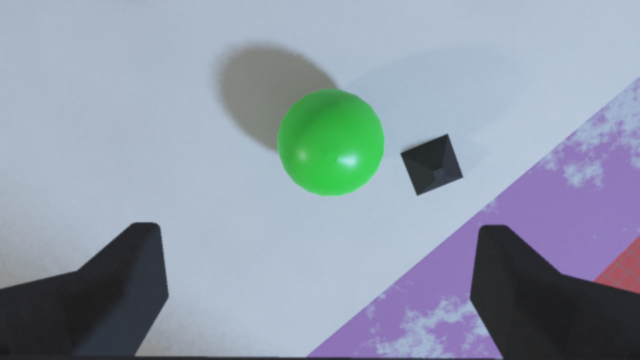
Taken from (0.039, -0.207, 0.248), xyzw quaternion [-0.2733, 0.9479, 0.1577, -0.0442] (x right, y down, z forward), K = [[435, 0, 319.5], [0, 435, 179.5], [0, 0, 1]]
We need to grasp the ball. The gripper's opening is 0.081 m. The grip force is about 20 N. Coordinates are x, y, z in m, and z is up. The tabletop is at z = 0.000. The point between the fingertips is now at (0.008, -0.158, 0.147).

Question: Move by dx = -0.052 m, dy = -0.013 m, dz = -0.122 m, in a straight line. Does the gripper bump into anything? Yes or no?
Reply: Yes
